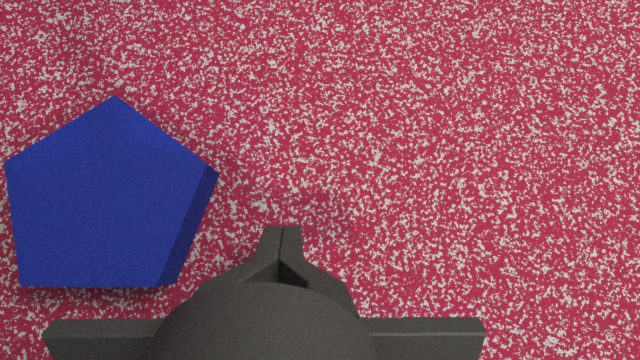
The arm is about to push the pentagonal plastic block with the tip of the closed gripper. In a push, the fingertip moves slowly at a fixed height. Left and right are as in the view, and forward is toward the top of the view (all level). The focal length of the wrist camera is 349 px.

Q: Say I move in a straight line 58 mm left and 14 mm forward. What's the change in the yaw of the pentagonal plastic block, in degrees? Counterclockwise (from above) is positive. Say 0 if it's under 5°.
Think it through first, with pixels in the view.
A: The push goes from (283, 239) to (142, 205).
In the view, it goes mostly left.
The center of mass is at (114, 199). Projected to the push's height, it's at (107, 196).
The push's line passes through the center of mass.
Pushing left, through the center of mass, slides it with almost no turn.
Answer: 0

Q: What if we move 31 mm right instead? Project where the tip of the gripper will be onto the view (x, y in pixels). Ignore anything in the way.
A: (361, 239)
